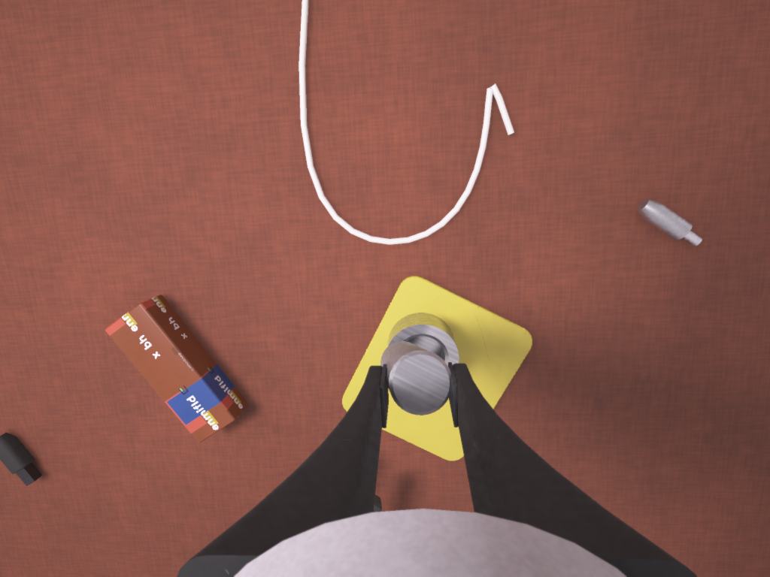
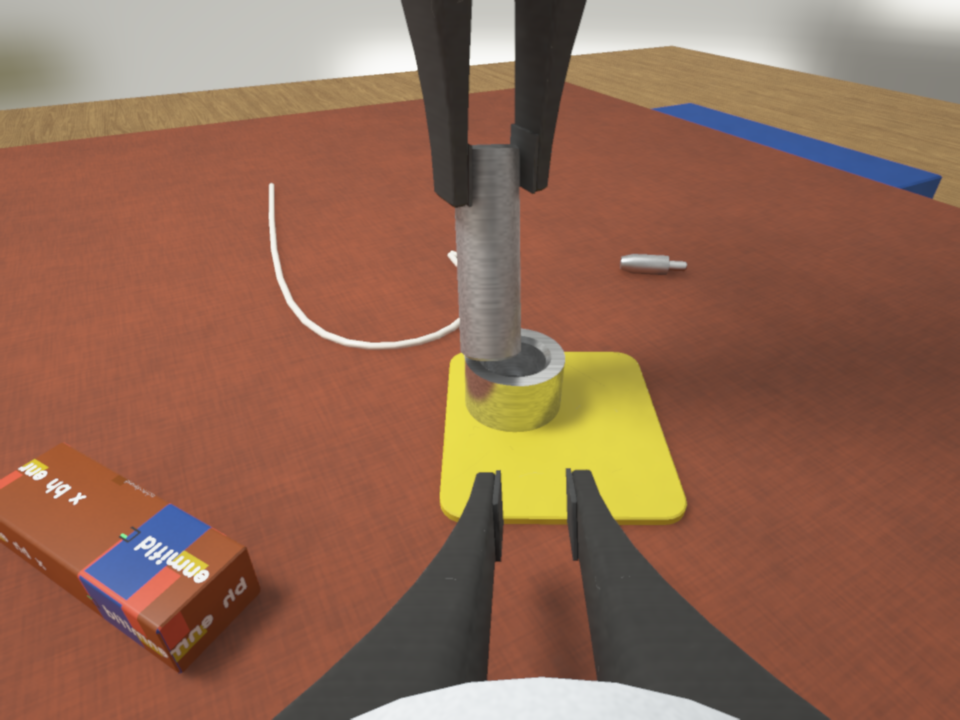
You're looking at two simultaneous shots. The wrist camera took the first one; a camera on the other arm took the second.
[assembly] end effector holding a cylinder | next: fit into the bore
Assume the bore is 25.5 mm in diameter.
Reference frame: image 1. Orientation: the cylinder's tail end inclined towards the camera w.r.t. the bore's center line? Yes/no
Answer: yes
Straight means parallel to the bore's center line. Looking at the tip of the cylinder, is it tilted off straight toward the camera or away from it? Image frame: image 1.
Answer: Away
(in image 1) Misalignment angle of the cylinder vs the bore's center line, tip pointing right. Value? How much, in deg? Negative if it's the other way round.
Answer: -7
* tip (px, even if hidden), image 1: (402, 362)
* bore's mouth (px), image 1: (422, 359)
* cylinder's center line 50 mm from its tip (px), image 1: (412, 374)
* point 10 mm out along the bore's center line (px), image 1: (422, 366)
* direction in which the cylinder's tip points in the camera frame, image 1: [-0.04, 0.08, 1.00]
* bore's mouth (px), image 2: (514, 355)
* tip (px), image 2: (490, 353)
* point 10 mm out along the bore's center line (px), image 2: (515, 334)
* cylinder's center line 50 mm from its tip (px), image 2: (487, 221)
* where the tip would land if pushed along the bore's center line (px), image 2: (490, 362)
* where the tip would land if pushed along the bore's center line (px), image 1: (402, 359)
